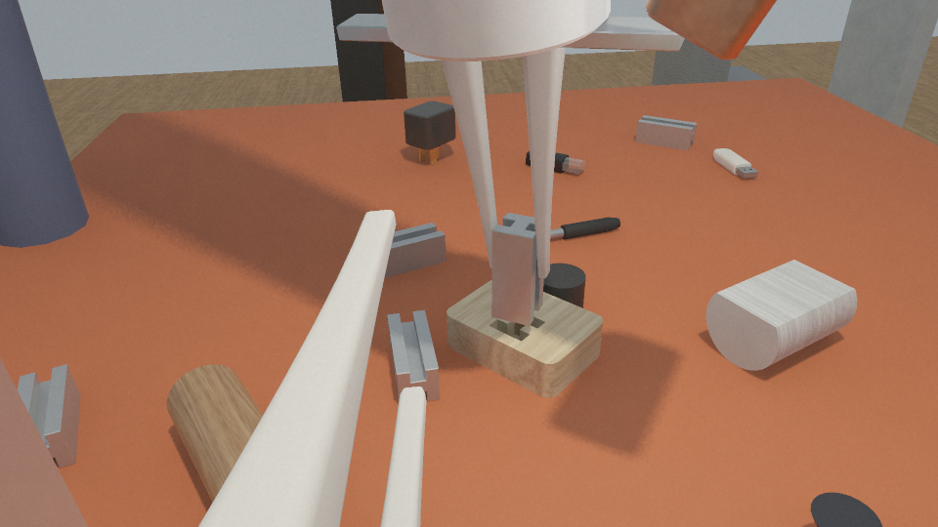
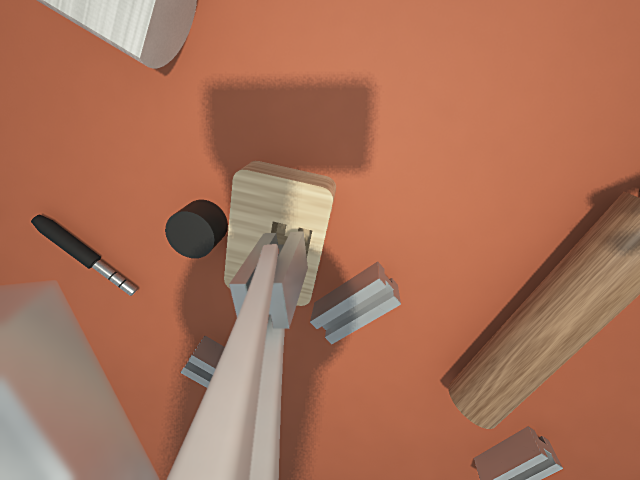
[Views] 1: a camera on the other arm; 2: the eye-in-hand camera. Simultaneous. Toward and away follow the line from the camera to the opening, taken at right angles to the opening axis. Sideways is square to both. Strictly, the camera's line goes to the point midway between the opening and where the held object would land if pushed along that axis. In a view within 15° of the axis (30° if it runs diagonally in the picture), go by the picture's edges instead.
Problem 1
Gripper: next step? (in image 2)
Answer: Turn the held H-shaped piece 17° clockwise, as seen from its back end. Then guide it straight in.

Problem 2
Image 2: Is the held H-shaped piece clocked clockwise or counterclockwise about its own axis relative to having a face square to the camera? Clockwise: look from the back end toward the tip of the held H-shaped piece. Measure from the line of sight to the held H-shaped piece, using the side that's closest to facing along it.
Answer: Counterclockwise

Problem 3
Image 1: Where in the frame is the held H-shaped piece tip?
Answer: (517, 311)

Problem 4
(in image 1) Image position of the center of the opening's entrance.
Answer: (517, 323)

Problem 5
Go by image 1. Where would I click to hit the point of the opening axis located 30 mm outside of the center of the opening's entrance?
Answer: (518, 272)

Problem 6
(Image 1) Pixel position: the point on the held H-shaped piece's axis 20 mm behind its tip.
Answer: (518, 276)

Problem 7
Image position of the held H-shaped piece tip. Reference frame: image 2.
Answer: (286, 250)

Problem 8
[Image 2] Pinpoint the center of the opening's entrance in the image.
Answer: (289, 243)

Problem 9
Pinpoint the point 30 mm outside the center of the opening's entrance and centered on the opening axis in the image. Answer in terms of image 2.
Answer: (275, 273)

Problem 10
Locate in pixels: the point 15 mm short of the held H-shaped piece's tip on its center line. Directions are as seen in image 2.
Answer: (279, 264)

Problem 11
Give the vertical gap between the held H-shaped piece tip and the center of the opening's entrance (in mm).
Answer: 8

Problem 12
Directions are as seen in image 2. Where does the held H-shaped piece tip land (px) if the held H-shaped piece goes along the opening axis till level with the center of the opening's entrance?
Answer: (289, 244)

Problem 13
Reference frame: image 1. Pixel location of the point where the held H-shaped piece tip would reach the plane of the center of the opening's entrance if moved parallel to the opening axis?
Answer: (517, 323)
